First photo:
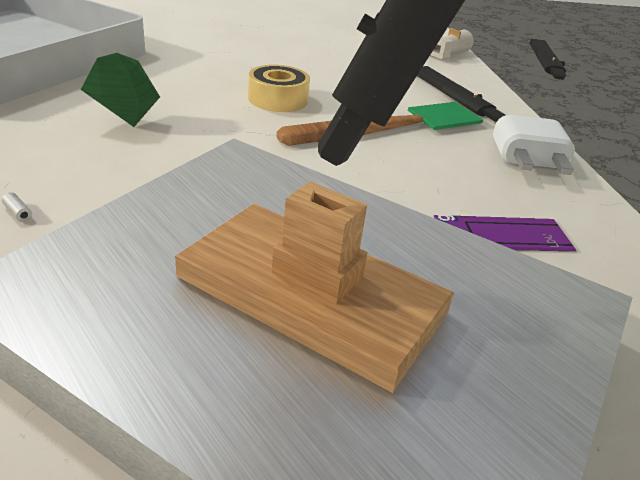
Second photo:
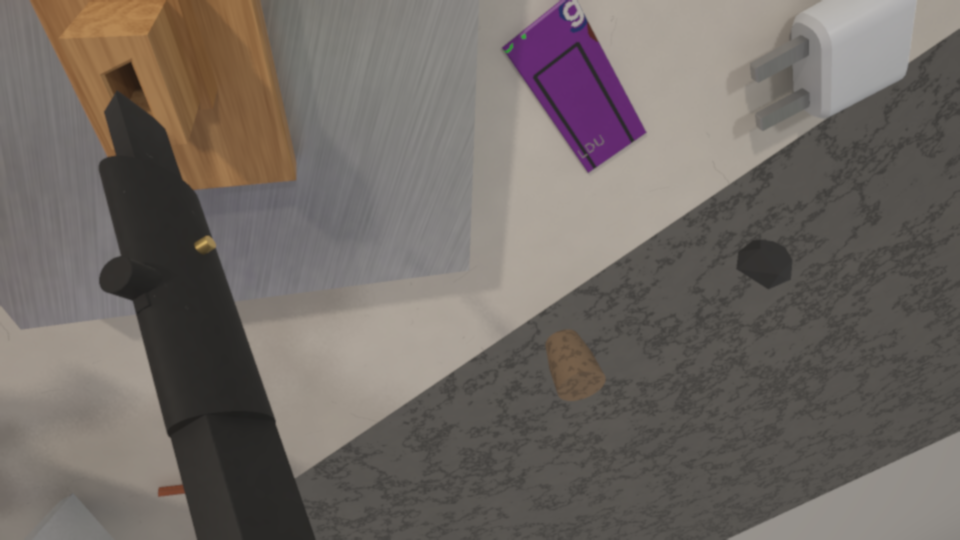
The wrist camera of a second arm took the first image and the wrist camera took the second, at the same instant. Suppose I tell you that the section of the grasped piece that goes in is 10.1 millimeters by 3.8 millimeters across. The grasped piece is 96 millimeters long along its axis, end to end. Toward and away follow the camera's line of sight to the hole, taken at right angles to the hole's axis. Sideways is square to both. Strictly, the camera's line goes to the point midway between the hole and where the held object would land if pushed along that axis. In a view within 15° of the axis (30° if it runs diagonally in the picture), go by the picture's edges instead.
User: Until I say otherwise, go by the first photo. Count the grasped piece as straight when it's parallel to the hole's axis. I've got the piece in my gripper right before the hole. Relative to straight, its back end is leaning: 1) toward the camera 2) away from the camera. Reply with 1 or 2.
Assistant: 2
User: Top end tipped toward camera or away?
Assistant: away
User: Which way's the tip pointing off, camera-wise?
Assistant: Toward the camera.
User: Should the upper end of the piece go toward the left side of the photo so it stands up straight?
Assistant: Yes
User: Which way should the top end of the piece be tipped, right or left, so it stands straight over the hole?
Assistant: It should be tipped left.
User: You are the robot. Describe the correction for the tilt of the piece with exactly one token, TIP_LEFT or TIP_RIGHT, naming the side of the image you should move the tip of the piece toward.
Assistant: TIP_RIGHT
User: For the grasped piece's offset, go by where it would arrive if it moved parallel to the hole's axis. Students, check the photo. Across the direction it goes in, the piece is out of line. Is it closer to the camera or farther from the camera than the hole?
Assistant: Farther
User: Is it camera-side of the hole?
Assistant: No.
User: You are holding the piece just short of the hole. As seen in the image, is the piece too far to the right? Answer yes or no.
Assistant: No
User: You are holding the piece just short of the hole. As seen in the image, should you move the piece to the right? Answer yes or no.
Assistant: Yes
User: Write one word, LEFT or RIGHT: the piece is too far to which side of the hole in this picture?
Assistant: LEFT
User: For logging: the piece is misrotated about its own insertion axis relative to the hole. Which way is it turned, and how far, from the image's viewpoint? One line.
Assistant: counterclockwise 24 degrees
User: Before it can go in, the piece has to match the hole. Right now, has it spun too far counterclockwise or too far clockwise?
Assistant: counterclockwise
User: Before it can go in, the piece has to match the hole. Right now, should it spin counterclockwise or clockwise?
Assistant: clockwise
